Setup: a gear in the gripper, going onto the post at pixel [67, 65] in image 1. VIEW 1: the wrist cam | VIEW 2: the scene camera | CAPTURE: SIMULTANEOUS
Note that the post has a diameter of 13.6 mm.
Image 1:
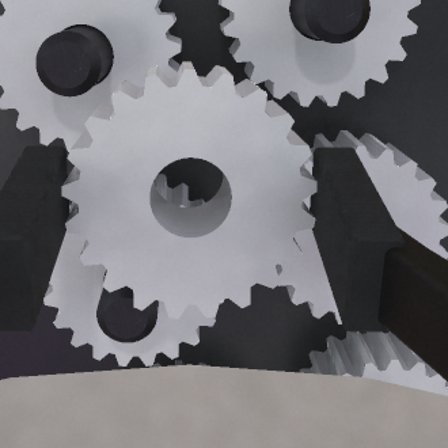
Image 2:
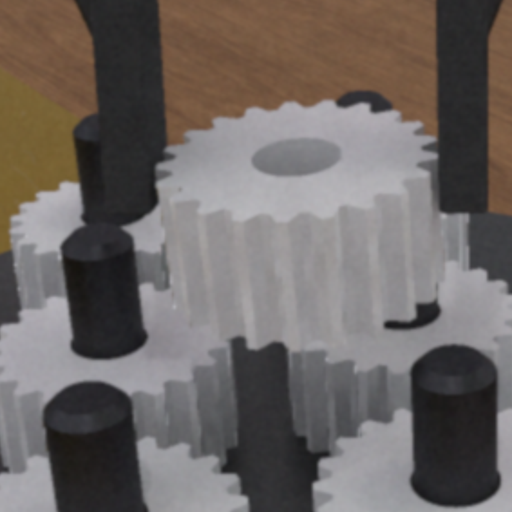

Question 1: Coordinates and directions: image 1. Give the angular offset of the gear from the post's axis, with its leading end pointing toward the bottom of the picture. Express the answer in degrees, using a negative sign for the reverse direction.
1

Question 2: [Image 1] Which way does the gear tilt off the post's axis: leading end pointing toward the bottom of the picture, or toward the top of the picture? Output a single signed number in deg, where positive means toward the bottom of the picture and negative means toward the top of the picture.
1

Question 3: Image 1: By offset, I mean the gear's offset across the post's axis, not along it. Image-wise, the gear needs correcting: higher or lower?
Higher

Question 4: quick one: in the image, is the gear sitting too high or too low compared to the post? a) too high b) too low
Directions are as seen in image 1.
b

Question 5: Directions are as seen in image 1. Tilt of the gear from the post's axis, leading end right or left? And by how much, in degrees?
Left, 1 degree

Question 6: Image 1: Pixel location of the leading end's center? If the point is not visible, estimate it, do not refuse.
(188, 173)

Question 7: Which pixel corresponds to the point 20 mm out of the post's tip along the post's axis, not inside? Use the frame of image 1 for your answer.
(49, 75)

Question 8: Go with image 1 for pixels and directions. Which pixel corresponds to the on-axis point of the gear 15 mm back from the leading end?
(189, 188)

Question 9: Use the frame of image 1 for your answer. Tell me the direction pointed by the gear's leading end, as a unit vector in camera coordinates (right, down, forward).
[-0.04, -0.19, 0.98]

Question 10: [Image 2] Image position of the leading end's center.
(308, 278)

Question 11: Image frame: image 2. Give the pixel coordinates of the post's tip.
(453, 359)

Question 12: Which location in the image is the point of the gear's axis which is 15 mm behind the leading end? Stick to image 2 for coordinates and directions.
(300, 198)

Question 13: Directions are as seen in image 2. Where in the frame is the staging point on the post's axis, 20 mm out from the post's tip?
(451, 244)

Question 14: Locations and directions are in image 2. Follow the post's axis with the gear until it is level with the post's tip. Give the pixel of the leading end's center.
(309, 291)

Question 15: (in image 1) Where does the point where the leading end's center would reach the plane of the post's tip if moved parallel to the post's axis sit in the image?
(188, 170)
